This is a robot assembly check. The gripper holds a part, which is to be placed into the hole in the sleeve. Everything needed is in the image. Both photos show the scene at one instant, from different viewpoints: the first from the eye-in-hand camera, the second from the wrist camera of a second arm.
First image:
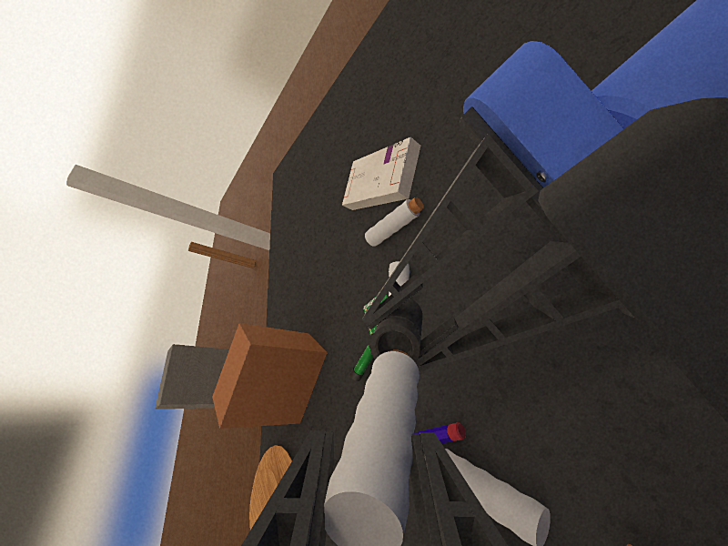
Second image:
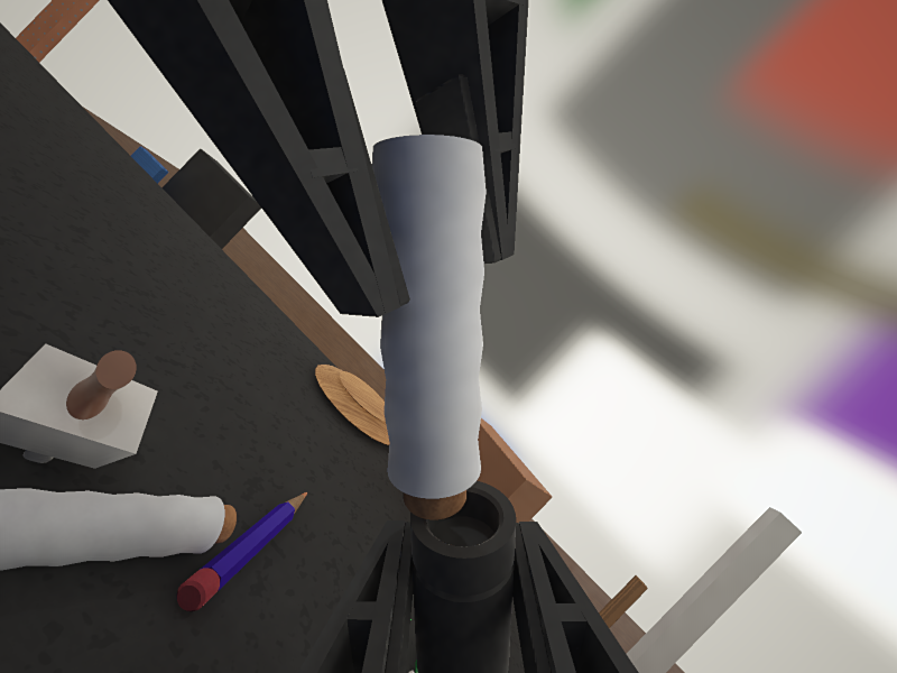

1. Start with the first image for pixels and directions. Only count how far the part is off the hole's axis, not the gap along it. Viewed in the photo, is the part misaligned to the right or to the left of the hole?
Right
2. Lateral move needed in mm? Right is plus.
-3 mm
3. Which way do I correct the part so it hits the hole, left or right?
left
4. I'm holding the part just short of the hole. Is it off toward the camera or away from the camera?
It's off away from the camera.
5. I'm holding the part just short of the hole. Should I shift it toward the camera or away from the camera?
I should shift it toward the camera.
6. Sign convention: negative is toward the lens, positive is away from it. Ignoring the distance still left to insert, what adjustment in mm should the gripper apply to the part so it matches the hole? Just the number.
-6
